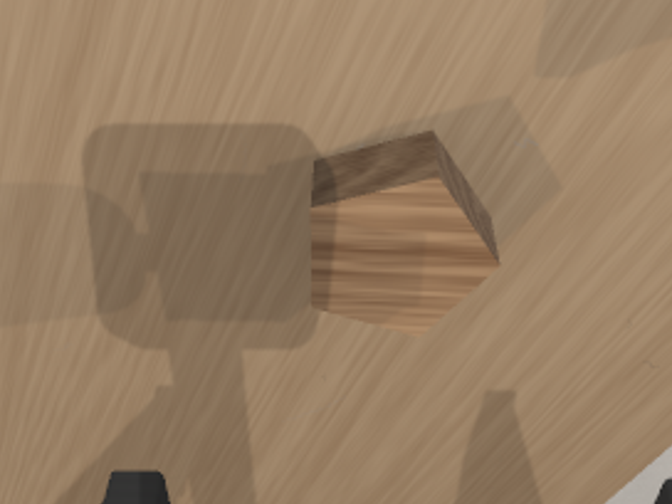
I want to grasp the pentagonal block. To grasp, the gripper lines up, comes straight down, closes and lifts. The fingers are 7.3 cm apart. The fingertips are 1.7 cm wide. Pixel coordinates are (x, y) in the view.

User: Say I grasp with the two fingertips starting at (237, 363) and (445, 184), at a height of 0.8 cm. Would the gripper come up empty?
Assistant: Yes.
